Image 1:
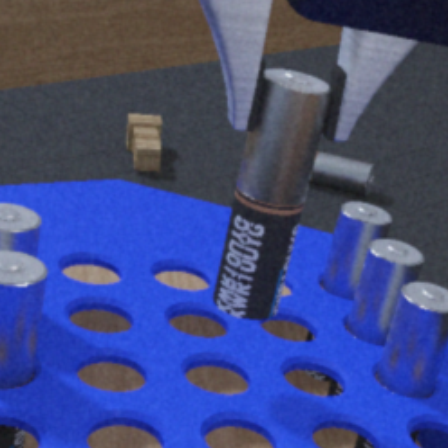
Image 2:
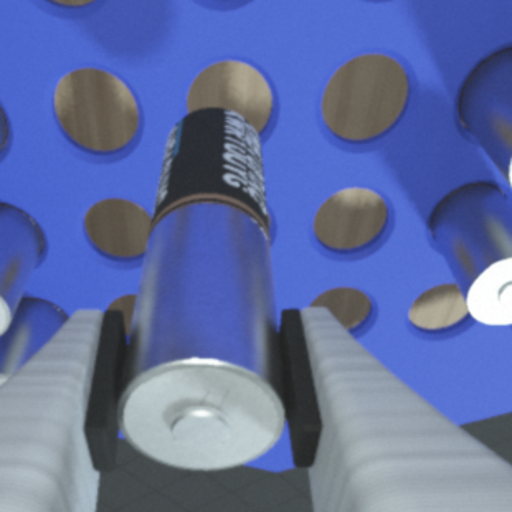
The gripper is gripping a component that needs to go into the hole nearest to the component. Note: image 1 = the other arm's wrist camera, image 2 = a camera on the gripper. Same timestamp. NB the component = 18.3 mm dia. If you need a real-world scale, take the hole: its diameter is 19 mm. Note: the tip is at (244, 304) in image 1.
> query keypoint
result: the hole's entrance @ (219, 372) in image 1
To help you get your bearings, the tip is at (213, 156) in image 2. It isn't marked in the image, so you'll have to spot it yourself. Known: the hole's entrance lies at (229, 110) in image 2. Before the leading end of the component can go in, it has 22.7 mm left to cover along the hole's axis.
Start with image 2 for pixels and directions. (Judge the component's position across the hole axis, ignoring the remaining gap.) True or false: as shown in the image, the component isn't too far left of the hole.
False
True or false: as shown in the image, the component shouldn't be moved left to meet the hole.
True
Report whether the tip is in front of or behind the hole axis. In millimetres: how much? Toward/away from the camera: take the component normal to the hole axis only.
0.2 mm behind
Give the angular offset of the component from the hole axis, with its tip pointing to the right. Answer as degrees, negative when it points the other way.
0
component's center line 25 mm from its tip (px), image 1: (263, 223)
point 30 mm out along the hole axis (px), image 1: (240, 280)
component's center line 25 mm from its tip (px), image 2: (210, 226)
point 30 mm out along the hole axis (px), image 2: (228, 173)
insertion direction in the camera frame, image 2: [0.01, -0.70, 0.71]
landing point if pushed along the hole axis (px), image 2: (215, 110)
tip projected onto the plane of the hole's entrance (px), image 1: (229, 372)
